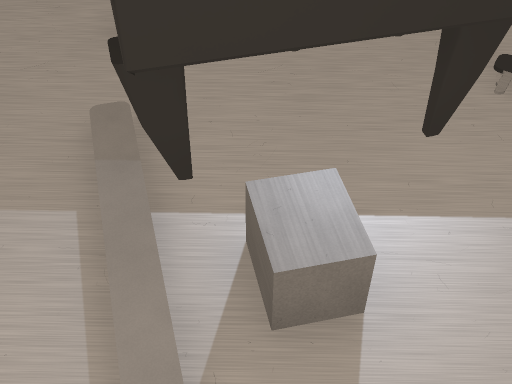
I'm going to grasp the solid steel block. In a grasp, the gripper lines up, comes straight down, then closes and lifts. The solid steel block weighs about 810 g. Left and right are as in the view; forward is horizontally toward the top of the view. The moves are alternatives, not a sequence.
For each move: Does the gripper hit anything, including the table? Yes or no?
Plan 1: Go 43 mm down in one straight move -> No
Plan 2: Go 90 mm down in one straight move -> Yes
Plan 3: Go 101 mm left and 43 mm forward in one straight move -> No
